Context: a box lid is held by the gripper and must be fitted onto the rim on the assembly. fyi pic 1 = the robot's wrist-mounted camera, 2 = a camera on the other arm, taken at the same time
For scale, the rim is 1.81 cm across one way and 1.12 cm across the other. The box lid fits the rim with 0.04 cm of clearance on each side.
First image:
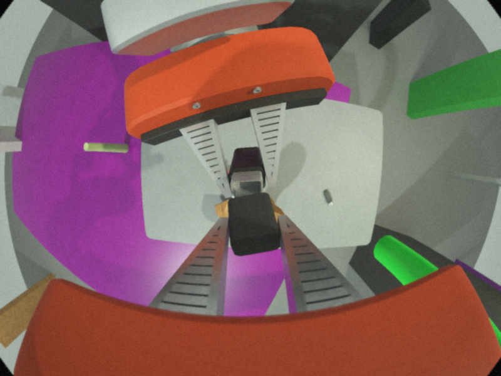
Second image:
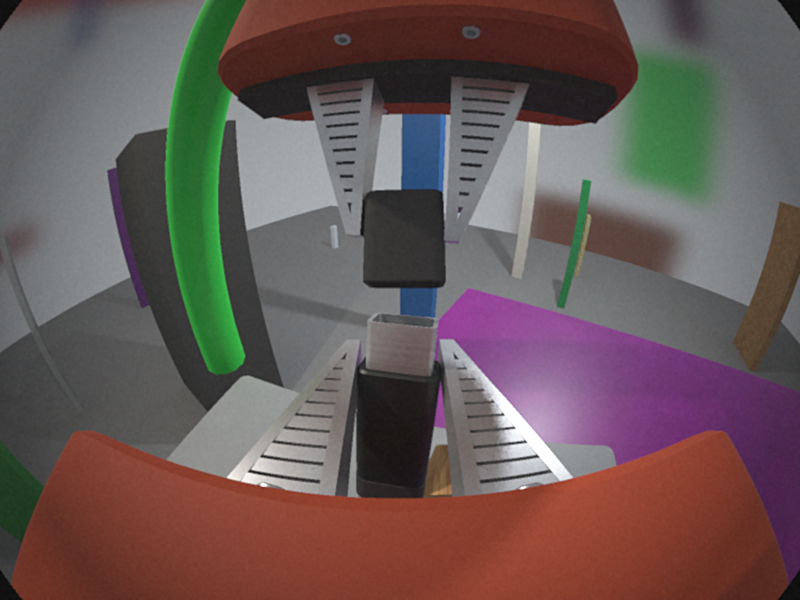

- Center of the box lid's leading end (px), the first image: x=249, y=204
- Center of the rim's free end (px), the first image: x=247, y=189
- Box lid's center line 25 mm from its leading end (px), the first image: x=256, y=245
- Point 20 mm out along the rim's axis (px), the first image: x=246, y=209
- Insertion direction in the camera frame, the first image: [-0.01, -0.46, 0.89]
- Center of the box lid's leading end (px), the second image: x=404, y=285
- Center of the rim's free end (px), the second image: x=404, y=319
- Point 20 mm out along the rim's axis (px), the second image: x=409, y=244
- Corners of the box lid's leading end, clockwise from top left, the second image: x=360, y=281, x=447, y=280, x=442, y=288, x=370, y=288
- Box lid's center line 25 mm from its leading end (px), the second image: x=405, y=201
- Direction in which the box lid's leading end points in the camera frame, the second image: [-0.01, 1.00, -0.09]
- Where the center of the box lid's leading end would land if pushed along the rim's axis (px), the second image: x=402, y=315
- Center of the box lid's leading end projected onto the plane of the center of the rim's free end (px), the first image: x=249, y=196

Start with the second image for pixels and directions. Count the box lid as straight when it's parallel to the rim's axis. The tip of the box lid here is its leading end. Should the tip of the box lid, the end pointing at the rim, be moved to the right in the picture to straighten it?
No

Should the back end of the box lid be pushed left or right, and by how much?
Right, 4°

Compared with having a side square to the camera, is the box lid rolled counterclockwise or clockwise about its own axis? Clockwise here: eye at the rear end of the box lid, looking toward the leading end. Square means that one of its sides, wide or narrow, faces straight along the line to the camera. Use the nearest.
Clockwise

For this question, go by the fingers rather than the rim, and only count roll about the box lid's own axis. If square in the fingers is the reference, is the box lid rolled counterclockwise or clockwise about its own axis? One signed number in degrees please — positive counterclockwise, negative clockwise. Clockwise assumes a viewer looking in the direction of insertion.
6

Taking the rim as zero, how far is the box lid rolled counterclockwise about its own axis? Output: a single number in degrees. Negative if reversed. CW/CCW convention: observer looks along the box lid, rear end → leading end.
5

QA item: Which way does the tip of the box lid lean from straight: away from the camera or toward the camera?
The tip leans 16° toward the camera.

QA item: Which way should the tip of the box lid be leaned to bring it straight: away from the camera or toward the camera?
The tip should be leaned 16° away from the camera.

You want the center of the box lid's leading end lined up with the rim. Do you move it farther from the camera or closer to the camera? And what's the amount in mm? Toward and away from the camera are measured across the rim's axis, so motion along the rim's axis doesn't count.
Closer, 4.6 mm

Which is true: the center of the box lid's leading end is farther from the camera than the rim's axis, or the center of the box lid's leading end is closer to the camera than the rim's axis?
Farther

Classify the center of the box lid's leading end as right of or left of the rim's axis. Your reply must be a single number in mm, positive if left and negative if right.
0.5

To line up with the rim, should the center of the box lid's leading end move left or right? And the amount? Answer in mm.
Right, 0.5 mm

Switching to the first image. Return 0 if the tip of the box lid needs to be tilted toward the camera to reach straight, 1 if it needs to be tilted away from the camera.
1

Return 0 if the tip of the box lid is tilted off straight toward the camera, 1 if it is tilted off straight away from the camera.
0
